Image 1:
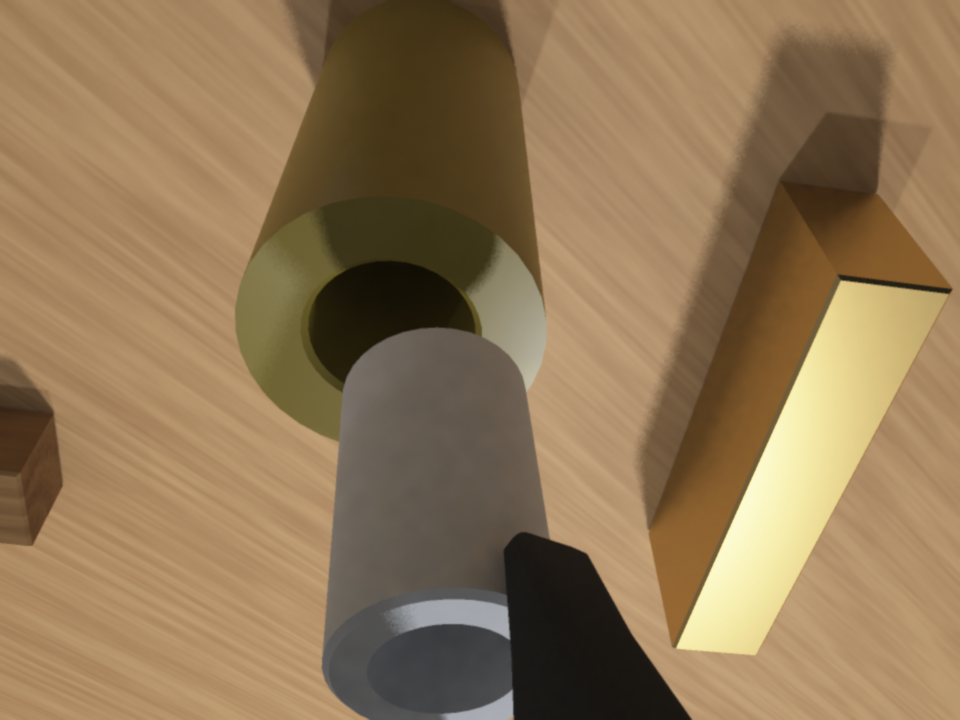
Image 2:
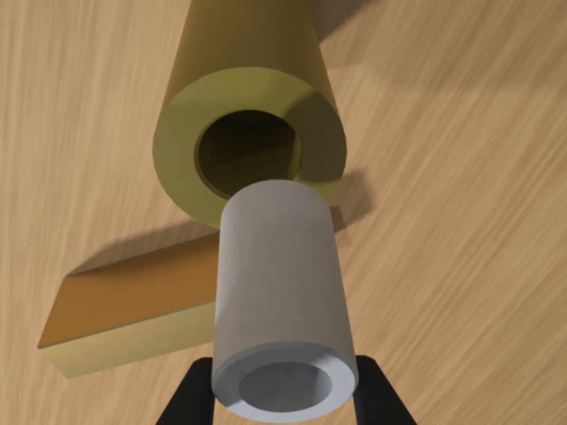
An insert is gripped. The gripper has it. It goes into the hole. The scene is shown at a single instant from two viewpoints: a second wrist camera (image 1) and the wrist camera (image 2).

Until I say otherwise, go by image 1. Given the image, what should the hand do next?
Swing the insert's rear end 3.5 deg left, pivoting on its leading end. Move the insert 5 mm left and 2 mm away from the camera. Then push it straight in.
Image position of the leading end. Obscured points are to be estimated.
x=434, y=401
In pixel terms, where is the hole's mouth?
x=391, y=336
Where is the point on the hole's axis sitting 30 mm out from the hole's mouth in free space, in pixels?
x=363, y=569
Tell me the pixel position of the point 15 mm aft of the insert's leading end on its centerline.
x=440, y=531
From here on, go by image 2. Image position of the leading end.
x=276, y=223
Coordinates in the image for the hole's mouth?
x=250, y=159
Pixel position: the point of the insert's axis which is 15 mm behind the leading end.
x=280, y=303
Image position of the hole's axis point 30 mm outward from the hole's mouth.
x=252, y=294
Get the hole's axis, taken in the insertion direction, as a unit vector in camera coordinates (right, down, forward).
[-0.05, -0.61, 0.79]
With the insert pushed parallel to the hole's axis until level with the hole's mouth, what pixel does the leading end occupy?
x=273, y=176
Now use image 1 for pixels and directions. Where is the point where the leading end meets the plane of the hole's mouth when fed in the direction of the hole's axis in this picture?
x=438, y=323
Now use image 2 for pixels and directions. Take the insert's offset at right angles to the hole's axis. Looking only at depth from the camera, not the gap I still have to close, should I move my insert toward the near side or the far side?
Toward the near side.
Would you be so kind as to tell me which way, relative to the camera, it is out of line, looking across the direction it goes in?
Away from the camera
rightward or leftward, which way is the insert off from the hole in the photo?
rightward
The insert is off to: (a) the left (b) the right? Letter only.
b
